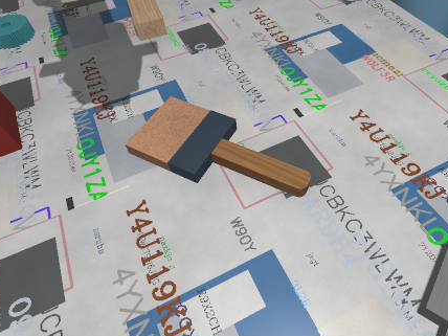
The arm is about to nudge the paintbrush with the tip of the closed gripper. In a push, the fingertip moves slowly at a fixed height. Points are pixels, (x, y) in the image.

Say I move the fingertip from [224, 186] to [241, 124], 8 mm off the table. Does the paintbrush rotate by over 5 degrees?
Yes.
